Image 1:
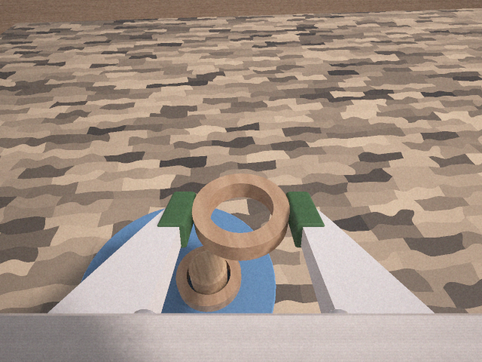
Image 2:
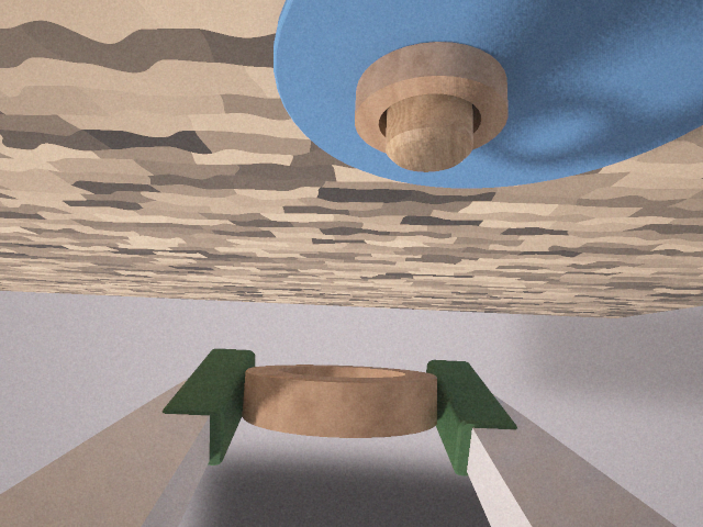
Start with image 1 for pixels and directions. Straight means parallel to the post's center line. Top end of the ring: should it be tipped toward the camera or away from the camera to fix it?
toward
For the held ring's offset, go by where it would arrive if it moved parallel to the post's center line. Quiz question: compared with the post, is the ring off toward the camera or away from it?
Toward it
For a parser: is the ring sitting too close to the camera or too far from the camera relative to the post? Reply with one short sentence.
It is too close to the camera.
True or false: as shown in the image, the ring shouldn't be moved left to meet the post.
False
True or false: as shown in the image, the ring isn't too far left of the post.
True
